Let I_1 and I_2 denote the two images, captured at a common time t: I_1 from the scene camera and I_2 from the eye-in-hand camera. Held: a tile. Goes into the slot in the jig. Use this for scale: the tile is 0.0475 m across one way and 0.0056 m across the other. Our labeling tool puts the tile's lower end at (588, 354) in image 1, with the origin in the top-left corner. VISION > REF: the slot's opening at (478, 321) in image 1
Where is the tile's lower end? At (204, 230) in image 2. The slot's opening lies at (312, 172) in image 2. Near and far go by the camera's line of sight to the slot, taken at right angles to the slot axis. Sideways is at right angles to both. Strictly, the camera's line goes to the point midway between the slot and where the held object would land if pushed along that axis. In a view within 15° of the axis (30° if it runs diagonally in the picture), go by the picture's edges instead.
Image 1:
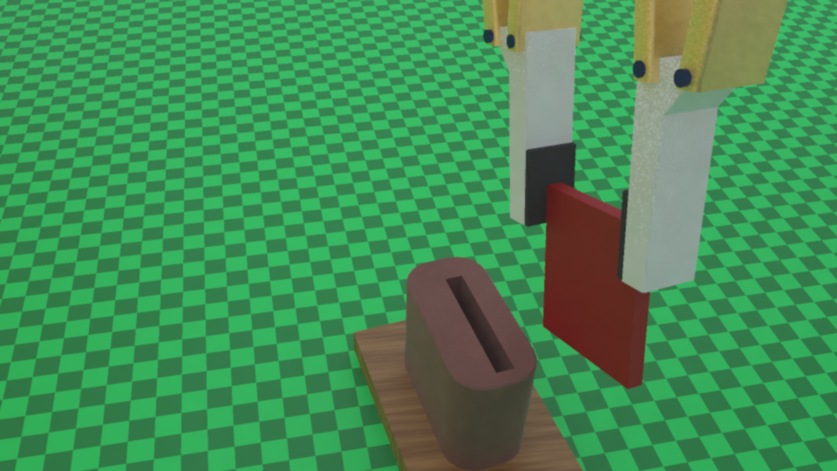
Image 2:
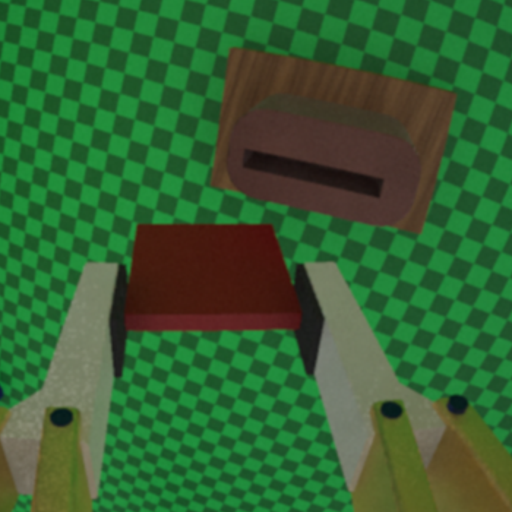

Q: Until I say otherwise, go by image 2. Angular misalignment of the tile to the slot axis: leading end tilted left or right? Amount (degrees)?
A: 19.1 deg left

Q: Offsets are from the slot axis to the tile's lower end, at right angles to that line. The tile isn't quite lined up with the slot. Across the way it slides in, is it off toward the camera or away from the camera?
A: away

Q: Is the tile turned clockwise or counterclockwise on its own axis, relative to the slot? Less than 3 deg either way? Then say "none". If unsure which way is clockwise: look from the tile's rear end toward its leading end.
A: Counterclockwise

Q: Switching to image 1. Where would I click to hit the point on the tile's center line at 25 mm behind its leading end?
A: (592, 286)

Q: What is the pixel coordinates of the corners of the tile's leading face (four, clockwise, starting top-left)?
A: (542, 326), (555, 323), (642, 385), (627, 389)

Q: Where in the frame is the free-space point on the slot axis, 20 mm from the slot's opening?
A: (482, 281)

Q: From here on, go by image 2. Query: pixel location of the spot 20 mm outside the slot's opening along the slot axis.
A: (306, 189)

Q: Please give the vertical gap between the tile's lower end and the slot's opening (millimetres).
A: 8

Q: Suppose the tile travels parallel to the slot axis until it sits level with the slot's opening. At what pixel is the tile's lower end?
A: (210, 222)

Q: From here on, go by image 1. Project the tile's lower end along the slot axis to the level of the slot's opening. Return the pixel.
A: (585, 369)

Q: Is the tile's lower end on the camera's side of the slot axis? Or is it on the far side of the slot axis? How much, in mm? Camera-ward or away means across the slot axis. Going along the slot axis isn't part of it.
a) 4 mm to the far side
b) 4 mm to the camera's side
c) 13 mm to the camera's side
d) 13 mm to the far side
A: c
